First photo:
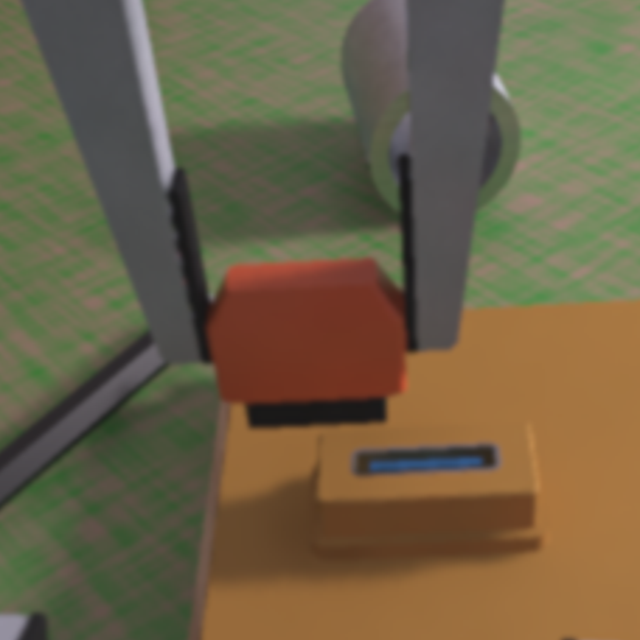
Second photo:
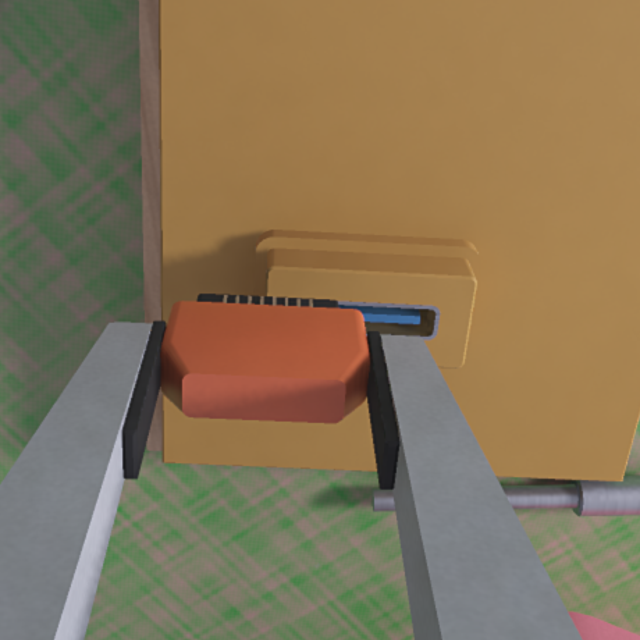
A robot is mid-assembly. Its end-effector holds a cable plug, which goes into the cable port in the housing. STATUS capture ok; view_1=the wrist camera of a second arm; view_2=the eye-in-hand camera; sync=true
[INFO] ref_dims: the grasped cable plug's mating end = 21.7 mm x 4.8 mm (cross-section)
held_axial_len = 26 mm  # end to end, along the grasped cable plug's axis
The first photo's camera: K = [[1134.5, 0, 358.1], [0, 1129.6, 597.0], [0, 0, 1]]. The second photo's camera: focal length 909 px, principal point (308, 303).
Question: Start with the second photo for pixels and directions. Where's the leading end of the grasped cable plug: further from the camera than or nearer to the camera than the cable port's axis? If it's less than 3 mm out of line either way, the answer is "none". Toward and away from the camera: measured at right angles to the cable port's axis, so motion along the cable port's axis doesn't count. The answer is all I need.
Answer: Nearer
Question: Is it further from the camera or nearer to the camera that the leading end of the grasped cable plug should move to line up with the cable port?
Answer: Further
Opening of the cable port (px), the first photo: (425, 459)
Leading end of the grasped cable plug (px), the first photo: (318, 417)
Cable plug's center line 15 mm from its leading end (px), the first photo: (308, 337)
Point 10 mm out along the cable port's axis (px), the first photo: (424, 409)
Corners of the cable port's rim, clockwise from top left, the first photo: (355, 452), (494, 445), (497, 467), (355, 473)
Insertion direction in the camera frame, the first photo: [0.07, 0.67, 0.74]
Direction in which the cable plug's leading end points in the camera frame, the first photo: [0.06, 0.67, 0.74]
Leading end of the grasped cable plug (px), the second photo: (267, 309)
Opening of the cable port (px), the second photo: (368, 319)
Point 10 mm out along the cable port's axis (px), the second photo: (373, 350)
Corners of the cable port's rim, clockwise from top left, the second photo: (301, 302), (436, 309), (432, 336), (300, 330)
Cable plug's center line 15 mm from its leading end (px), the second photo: (265, 358)
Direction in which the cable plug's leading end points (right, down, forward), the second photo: [-0.02, -0.45, 0.89]
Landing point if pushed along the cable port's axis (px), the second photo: (268, 292)
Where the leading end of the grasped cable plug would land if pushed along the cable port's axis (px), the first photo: (321, 447)
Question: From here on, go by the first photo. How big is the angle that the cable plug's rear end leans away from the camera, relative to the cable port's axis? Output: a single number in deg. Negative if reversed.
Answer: 0
